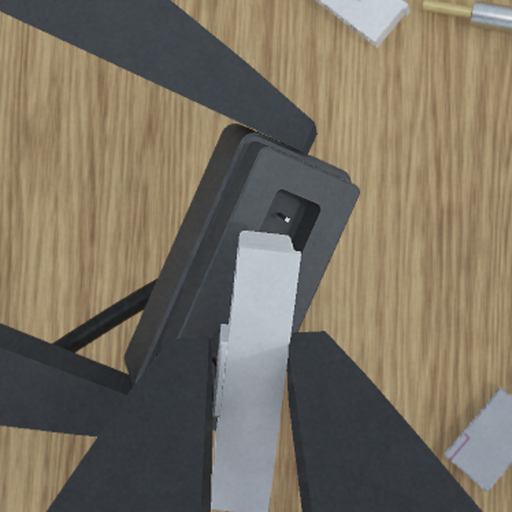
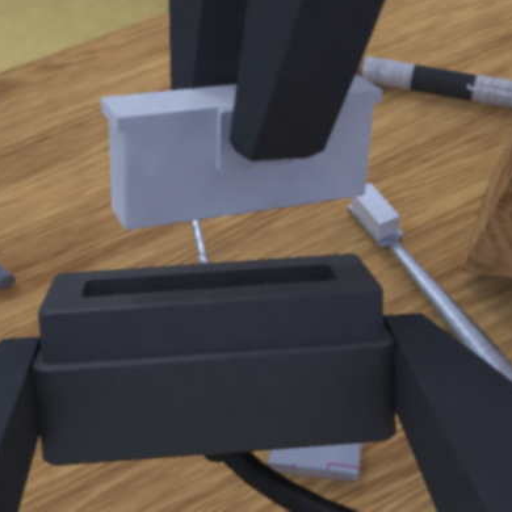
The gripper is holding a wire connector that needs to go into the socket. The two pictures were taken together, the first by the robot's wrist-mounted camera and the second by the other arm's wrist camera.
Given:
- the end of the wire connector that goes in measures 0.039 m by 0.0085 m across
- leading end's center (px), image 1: [251, 346]
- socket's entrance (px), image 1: [256, 297]
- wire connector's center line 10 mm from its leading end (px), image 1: [253, 367]
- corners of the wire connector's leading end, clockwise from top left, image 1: [239, 229], [291, 235], [263, 460], [213, 454]
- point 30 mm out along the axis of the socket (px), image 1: [308, 356]
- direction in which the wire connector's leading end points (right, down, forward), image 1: [-0.02, -0.14, 0.99]
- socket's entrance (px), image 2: [208, 280]
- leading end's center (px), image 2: [241, 201]
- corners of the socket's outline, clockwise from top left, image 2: [86, 280], [328, 263], [338, 279], [80, 297]
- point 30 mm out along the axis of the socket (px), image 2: [197, 90]
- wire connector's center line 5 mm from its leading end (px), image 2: [242, 171]
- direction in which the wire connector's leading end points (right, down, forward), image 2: [-0.02, 0.91, 0.42]
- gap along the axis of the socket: 13 mm
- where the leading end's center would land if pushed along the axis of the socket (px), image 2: [245, 281]
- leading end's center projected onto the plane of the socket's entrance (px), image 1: [233, 322]
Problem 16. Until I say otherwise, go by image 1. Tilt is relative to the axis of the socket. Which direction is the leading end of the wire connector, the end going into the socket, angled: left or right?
right
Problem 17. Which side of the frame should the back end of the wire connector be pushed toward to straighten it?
Right
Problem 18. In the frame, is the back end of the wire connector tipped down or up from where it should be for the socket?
up
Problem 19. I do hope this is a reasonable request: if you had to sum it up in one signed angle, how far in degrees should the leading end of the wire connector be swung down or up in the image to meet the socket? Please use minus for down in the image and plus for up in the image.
+2°
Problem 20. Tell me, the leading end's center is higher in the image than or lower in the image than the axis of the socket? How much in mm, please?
4 mm lower
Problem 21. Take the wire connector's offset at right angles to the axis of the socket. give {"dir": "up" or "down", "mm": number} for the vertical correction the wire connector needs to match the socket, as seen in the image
{"dir": "up", "mm": 4}
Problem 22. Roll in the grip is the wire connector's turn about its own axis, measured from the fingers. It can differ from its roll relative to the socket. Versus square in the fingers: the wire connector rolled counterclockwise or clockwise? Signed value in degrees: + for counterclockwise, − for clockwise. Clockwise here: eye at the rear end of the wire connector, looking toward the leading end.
-9
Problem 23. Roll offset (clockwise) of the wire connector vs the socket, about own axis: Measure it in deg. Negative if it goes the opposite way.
-18
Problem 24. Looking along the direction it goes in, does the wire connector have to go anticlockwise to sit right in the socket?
No
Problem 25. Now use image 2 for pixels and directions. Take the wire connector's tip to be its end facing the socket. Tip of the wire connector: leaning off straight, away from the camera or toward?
Away
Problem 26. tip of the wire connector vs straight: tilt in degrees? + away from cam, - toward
+13°
